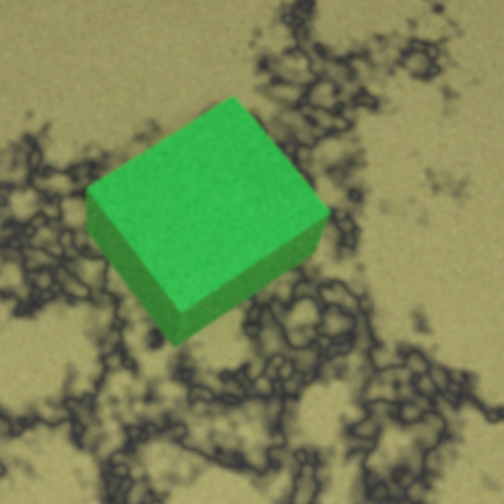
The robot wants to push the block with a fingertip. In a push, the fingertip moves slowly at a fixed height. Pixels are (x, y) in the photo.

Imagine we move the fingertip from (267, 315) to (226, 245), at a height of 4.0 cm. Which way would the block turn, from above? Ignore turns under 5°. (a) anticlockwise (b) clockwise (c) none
c
